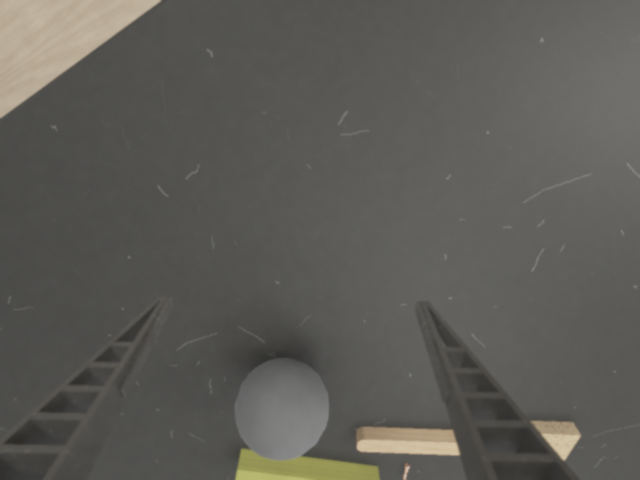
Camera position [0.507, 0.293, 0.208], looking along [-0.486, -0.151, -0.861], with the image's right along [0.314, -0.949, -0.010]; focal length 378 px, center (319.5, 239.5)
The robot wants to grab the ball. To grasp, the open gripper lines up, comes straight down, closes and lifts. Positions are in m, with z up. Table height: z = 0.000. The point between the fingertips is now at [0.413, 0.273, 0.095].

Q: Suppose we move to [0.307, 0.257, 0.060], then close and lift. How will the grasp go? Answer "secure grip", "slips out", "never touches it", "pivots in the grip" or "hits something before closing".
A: never touches it
